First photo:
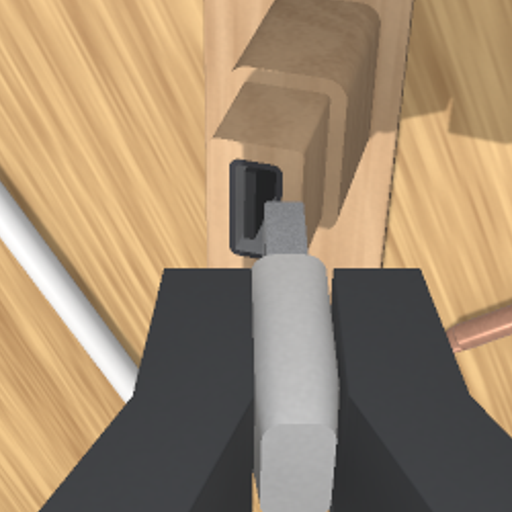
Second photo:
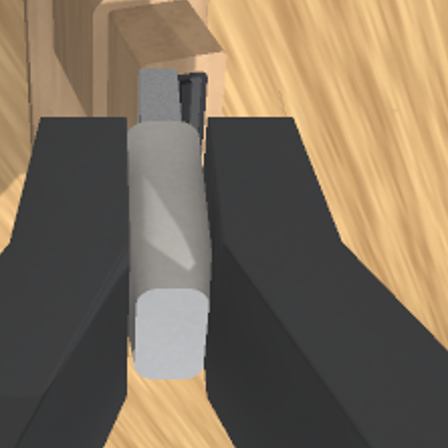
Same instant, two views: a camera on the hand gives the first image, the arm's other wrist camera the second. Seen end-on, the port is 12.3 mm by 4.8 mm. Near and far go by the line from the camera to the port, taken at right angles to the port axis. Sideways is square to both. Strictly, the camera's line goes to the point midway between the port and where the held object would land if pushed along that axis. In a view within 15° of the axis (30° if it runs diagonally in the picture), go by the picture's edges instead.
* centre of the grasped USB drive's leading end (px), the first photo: [282, 243]
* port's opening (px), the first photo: [255, 211]
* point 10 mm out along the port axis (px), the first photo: [230, 263]
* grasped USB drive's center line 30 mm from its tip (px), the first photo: [294, 426]
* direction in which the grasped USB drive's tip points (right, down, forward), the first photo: [0.00, -0.65, 0.76]
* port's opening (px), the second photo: [180, 120]
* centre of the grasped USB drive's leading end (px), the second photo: [156, 108]
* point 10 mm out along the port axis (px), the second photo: [210, 169]
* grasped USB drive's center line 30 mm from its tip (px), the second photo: [167, 289]
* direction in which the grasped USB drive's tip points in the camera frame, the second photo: [0.00, -0.65, 0.76]
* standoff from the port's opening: 0.9 mm
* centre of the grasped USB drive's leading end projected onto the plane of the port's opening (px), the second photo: [154, 104]
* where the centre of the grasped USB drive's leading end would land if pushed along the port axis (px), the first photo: [284, 239]
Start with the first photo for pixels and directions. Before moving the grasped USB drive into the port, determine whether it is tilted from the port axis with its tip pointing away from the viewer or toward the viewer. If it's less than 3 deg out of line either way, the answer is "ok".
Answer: away
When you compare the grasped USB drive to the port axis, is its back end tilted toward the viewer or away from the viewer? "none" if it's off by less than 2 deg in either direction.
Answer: toward
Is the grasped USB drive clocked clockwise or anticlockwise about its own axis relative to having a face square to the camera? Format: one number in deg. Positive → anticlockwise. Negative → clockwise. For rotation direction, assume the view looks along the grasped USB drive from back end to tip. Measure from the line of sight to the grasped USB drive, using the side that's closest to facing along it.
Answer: -5
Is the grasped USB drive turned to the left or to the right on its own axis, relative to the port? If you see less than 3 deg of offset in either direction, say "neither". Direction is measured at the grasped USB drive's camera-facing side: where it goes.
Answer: neither
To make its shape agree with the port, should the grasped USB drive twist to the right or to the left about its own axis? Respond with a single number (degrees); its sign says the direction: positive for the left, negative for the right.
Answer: 0
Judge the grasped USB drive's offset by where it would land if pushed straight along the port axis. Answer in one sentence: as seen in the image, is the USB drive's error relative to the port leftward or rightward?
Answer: Its error is rightward.
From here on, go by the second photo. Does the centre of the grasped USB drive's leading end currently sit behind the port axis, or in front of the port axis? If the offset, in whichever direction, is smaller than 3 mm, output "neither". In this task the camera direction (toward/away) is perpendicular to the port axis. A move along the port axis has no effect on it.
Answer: in front
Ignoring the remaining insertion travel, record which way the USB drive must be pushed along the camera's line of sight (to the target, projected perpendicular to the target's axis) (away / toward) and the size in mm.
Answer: Away, 4.5 mm
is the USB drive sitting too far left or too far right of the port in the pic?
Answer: too far left
